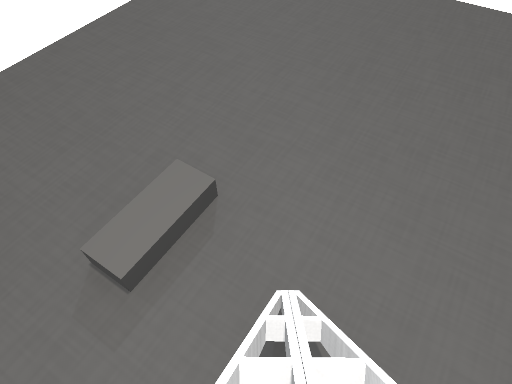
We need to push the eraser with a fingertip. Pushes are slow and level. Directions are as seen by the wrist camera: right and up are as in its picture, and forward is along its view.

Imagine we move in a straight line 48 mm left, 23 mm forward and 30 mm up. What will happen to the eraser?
It slides, and turns counterclockwise by about 20° (seen from above).

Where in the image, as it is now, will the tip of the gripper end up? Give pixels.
[163, 203]
